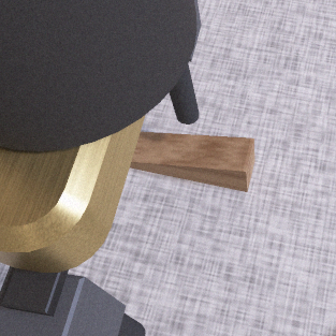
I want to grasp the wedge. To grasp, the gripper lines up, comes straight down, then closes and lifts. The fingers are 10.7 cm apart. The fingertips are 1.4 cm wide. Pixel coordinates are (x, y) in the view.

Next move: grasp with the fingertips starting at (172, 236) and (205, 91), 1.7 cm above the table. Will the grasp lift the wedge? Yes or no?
Yes
